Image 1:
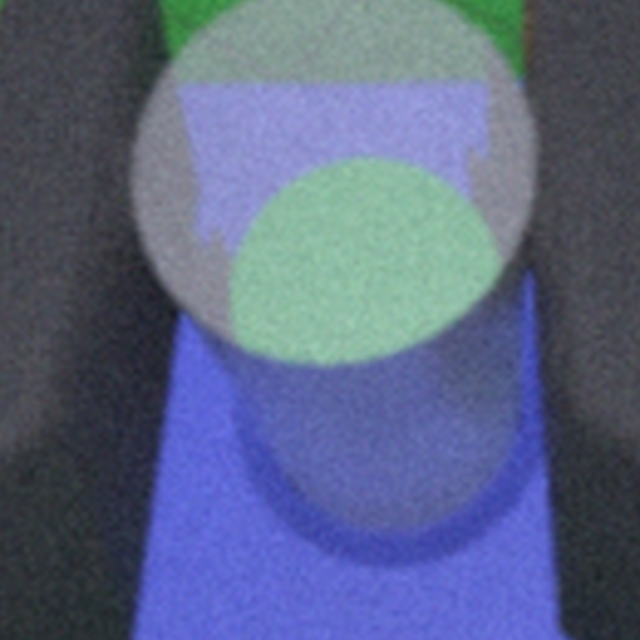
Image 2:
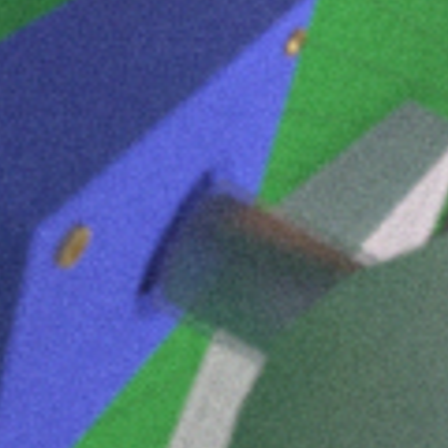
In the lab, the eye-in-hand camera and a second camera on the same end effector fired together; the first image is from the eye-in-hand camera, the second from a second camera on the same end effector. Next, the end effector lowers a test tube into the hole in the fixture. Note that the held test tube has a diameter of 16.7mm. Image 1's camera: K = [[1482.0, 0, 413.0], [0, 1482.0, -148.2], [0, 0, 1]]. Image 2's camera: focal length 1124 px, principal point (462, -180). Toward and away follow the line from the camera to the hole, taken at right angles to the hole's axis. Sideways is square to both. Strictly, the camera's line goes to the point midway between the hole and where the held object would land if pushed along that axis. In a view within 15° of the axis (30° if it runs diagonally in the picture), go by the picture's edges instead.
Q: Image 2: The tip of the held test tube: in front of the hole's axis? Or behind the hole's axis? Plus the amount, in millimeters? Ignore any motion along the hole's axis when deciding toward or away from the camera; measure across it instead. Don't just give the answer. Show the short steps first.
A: Image 2: tip at (186, 239), hole at (187, 237)
Image 1: tip at (392, 395), hole at (392, 391)
Let g be the gap along the axis, d the offset away from image 2's camera, and s the offset downward in image 2
s ≈ 0.2 mm
In image 2 it looks 0.1 mm out along the axis: 0.96 g + 0.27 d = 0.1
In image 1 it looks 0.0 mm across the axis (right is positive): 0.87 d + 0.5 s = 0.0
Solving: g = 0.1 mm, d = -0.1 mm
Answer: In front, 0.1 mm
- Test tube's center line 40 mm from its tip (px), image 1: (340, 184)
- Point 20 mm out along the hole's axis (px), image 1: (371, 307)
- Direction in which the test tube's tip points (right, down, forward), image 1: [0.04, 0.54, 0.84]
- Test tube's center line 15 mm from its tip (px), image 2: (291, 296)
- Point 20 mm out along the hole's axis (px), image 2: (327, 313)
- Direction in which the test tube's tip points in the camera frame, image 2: [-0.90, -0.38, 0.21]
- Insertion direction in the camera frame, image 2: [-0.90, -0.38, 0.21]
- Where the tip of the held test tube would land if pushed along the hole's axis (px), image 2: (185, 239)
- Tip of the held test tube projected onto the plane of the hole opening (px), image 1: (392, 396)
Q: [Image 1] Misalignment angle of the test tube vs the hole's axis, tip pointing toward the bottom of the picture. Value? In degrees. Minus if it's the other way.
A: 0
